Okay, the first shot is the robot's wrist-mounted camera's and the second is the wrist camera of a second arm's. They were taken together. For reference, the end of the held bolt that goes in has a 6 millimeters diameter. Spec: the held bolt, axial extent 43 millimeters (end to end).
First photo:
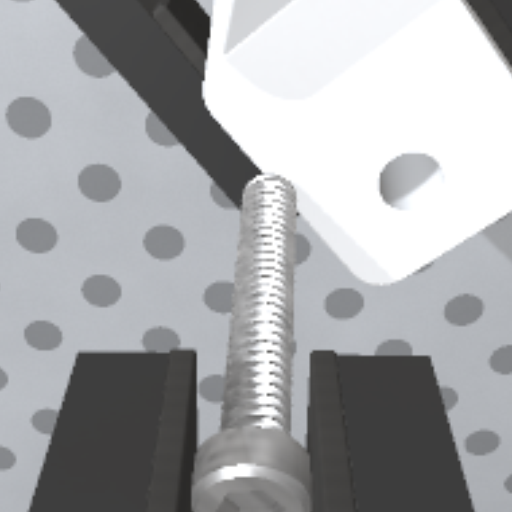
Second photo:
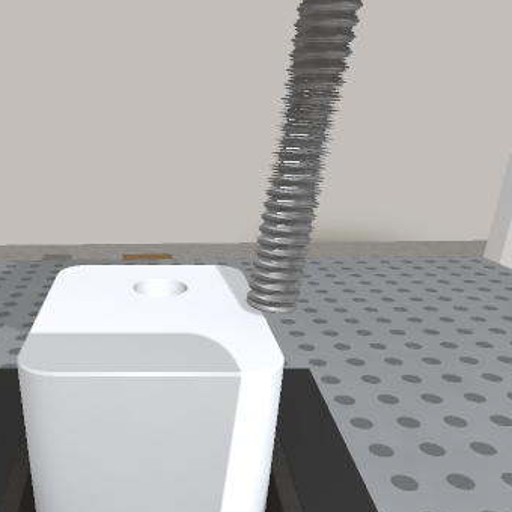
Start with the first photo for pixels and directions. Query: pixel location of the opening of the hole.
[411, 182]

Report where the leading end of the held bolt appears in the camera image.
[269, 195]

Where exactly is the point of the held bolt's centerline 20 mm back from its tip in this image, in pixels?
[262, 316]

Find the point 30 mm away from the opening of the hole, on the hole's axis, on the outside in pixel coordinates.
[455, 350]

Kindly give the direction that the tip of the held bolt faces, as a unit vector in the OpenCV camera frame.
[0.07, -0.67, 0.74]

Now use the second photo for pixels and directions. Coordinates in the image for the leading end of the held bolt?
[270, 305]

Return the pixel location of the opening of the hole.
[160, 287]

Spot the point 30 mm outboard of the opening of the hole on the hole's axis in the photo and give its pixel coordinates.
[162, 14]

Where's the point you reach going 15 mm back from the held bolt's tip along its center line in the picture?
[297, 168]

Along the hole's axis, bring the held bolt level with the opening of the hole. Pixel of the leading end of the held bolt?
[270, 312]

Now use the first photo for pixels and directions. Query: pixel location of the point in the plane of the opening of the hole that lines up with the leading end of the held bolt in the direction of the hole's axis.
[269, 191]

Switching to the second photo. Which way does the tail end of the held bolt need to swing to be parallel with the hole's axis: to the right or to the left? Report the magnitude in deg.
5 degrees left

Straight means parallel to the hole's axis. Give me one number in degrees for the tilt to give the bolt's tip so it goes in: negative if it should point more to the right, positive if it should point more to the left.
-5°

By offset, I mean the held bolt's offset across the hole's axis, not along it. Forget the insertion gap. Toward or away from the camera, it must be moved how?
Away from the camera

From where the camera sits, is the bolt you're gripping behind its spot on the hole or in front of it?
In front

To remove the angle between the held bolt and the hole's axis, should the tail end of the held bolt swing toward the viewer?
yes

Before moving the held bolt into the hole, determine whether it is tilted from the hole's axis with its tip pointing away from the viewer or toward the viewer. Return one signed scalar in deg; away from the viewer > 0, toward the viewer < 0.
-4

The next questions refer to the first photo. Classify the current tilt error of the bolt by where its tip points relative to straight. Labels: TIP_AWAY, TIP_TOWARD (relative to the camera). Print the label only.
TIP_TOWARD

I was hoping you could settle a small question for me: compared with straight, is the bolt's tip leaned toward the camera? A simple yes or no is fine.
Yes

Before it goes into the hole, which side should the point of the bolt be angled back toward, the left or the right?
It should be angled back toward the left.

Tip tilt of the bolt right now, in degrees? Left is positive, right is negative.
-3°
